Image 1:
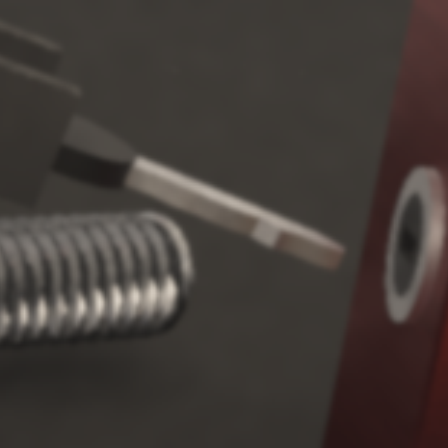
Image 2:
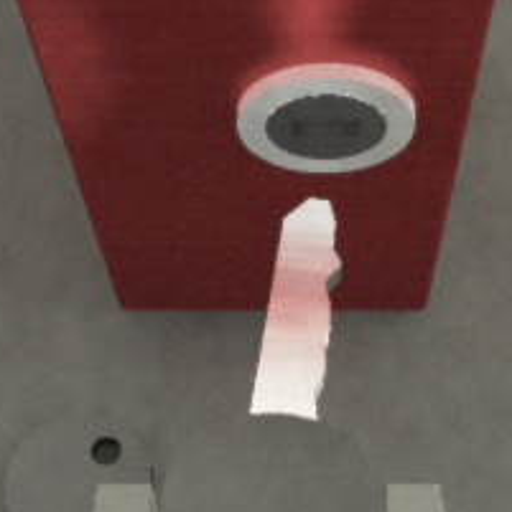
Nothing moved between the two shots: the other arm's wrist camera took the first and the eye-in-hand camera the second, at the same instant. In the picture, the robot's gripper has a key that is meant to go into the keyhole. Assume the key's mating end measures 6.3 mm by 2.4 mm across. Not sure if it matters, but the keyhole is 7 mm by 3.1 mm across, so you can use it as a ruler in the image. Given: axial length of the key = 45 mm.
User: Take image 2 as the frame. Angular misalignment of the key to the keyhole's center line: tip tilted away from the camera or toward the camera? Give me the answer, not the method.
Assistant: away
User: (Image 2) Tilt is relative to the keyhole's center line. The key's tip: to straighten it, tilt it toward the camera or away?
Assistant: Toward, by 14.8°.
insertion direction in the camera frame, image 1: [0.99, 0.11, 0.07]
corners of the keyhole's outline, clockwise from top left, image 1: [404, 224], [417, 240], [412, 266], [399, 249]
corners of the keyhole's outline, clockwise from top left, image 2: [291, 119], [361, 119], [360, 136], [291, 136]
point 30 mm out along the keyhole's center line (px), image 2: [327, 407]
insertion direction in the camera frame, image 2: [0.00, -0.94, 0.33]
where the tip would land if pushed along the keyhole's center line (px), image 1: [402, 266]
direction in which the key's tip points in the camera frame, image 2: [0.12, -0.82, 0.55]
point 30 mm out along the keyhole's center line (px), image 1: [154, 214]
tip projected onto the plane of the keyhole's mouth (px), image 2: [318, 142]
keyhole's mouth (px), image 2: [326, 128]
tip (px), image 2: [318, 208]
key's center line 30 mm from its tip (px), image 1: [102, 158]
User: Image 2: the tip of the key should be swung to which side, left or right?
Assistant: left
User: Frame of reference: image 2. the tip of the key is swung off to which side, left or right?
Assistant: right
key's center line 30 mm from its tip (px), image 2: [280, 457]
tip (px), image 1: [338, 259]
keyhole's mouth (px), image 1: [408, 245]
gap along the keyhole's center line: 8 mm
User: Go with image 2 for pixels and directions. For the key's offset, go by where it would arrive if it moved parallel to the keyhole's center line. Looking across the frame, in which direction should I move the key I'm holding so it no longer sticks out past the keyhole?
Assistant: To the right.
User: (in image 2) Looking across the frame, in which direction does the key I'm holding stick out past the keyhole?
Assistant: To the left.
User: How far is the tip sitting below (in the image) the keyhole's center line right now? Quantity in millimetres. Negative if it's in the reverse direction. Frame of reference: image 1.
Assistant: 3
